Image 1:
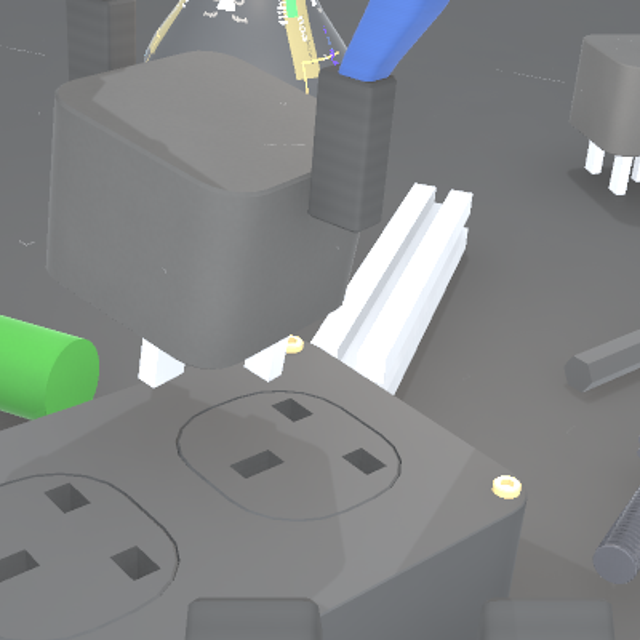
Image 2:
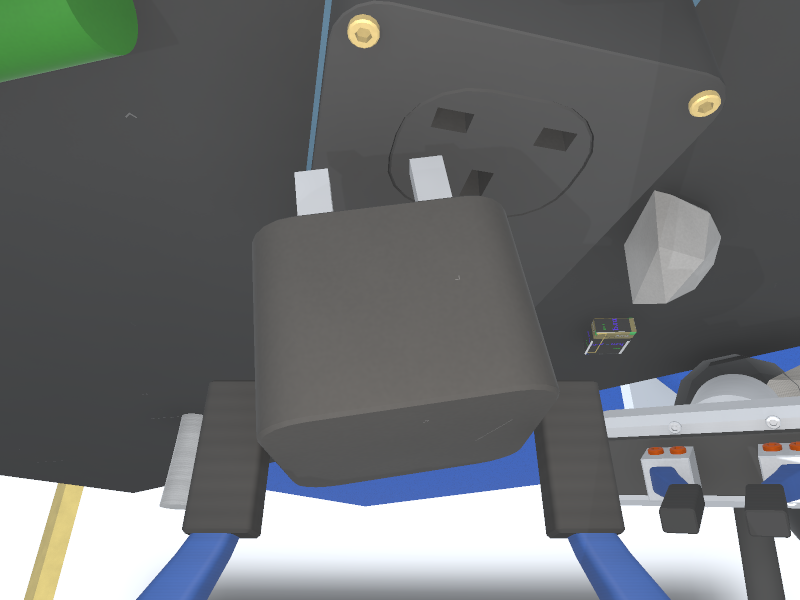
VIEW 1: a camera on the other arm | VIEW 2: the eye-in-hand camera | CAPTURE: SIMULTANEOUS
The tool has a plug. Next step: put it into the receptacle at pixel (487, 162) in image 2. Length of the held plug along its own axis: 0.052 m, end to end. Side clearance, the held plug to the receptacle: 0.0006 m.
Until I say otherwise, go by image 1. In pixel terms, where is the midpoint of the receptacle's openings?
(288, 450)
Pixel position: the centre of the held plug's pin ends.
(188, 363)
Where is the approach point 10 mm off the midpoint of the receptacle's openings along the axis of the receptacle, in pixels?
(290, 406)
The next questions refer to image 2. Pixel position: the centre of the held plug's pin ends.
(371, 200)
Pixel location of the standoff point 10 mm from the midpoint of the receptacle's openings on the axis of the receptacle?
(490, 199)
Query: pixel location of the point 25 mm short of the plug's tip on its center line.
(388, 304)
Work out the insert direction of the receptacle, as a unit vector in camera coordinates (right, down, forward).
[0.01, -0.88, 0.47]
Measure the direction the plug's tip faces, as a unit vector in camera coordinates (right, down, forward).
[-0.15, -0.87, 0.48]
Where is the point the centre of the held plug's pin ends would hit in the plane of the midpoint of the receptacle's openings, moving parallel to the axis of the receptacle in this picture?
(373, 164)
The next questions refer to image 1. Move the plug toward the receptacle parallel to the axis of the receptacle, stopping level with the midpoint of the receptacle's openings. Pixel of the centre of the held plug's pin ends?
(188, 405)
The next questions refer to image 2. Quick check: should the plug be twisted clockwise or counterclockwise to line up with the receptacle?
clockwise
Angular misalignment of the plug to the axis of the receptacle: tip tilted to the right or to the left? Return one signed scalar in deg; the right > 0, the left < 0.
-9
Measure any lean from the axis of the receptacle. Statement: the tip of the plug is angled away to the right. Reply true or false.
false
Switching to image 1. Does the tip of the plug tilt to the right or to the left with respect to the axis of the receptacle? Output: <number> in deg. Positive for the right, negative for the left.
-7
